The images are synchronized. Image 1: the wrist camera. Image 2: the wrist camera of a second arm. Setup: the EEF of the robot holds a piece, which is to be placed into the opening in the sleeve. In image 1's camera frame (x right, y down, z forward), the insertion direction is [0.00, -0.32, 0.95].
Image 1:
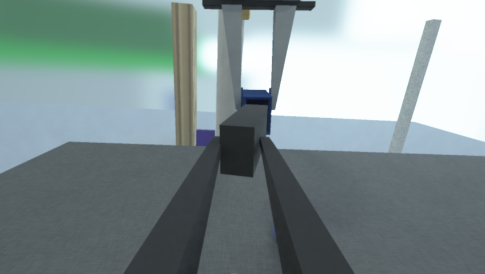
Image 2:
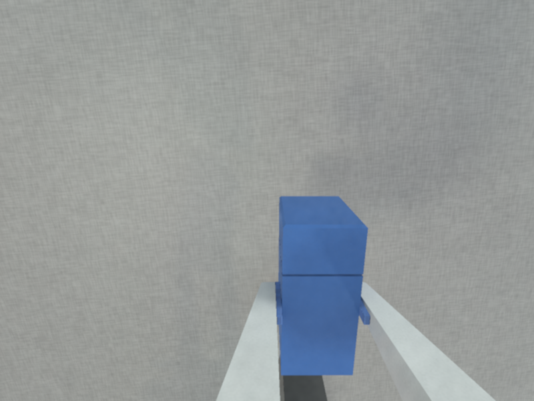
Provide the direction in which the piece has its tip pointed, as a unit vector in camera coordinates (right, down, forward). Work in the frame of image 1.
[0.20, -0.30, 0.93]

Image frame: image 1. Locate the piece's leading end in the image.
[255, 121]

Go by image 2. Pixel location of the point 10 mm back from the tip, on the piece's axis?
[298, 390]

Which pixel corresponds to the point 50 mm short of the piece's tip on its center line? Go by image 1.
[246, 135]

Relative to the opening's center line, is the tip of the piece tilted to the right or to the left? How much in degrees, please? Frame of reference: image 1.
Right, 12 deg

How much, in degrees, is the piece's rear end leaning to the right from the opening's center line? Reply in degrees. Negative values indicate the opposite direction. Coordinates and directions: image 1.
-12

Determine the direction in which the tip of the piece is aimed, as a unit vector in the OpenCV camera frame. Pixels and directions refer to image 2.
[0.20, -0.94, -0.26]

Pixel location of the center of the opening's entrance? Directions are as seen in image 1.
[257, 116]

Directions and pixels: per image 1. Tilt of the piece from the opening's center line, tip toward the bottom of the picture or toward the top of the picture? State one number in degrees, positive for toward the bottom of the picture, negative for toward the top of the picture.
1

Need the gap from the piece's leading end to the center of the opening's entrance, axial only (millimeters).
24.2 mm

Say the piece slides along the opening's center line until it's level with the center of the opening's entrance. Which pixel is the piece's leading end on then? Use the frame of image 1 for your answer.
[254, 116]

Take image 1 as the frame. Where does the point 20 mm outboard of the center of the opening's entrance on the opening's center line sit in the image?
[258, 120]

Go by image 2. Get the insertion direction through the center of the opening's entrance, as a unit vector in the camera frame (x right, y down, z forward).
[0.00, -0.96, -0.28]

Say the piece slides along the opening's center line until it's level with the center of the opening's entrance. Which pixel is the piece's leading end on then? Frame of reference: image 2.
[304, 339]

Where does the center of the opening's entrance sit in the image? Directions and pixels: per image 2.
[310, 339]

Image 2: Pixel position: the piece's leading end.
[302, 375]

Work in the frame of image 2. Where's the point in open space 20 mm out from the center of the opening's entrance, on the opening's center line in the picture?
[308, 369]

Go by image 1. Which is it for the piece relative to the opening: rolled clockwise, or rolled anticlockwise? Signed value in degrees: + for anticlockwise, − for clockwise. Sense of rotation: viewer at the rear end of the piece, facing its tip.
0
